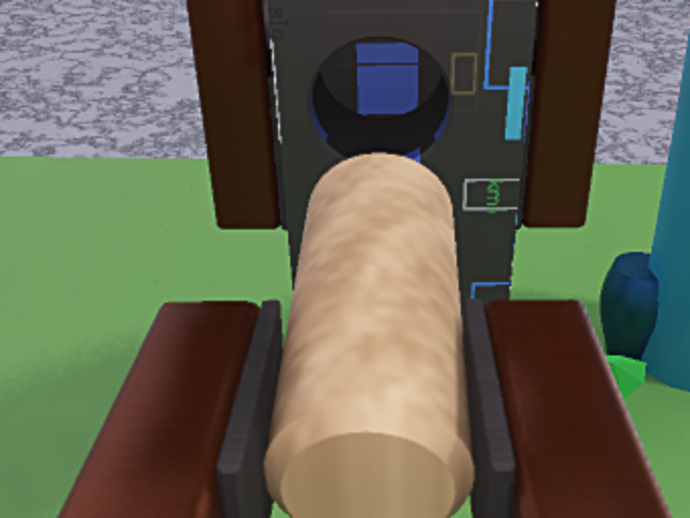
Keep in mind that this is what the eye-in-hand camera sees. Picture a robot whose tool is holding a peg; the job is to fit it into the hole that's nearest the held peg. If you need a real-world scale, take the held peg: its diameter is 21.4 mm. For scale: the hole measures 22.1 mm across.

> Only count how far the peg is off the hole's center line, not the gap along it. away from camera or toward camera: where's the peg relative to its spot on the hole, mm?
away from camera, 9.0 mm

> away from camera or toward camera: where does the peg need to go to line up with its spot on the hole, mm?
toward camera, 9.0 mm
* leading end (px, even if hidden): [380, 210]
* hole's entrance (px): [380, 107]
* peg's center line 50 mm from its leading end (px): [368, 473]
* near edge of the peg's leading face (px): [381, 159]
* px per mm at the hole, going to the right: 6.3
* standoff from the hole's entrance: 16.3 mm
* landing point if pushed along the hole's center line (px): [381, 157]
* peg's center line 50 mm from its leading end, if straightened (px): [376, 471]
